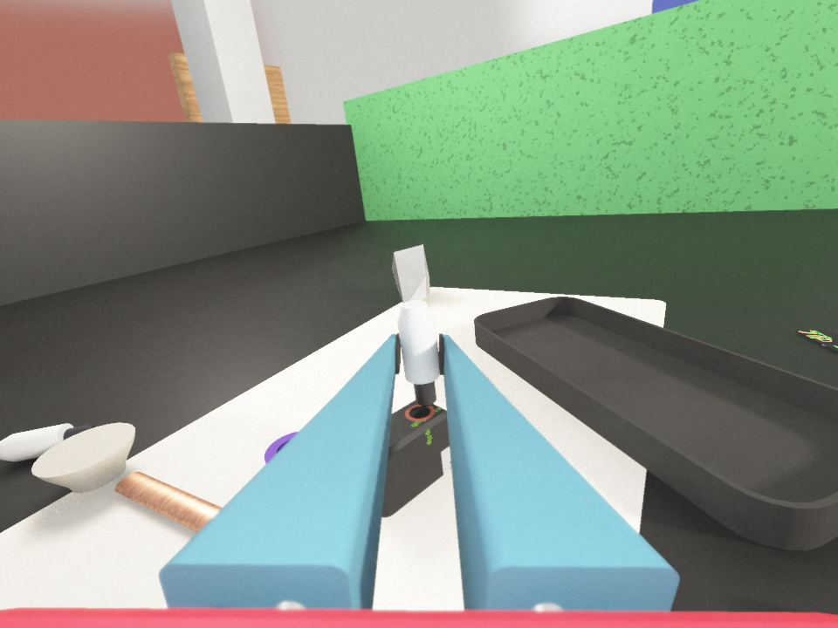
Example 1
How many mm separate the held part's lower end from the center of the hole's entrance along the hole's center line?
2.0 mm
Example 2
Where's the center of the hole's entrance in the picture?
[419, 412]
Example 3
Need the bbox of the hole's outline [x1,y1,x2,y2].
[408, 406, 430, 418]
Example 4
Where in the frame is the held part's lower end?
[426, 402]
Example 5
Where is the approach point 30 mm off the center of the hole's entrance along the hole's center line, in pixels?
[412, 351]
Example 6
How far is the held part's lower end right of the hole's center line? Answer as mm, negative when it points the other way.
3.5
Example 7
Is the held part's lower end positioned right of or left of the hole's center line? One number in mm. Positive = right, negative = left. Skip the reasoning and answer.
3.5
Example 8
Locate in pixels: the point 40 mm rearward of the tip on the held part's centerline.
[415, 320]
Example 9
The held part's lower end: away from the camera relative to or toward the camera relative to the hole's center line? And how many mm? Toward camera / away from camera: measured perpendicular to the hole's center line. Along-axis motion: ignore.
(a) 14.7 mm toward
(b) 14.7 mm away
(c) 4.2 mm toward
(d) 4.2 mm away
d
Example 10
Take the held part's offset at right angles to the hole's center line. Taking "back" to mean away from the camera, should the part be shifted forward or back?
forward
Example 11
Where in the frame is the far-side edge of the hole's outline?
[419, 406]
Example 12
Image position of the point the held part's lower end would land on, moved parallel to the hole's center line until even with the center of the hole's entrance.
[427, 406]
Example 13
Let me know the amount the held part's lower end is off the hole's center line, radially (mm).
5.5 mm
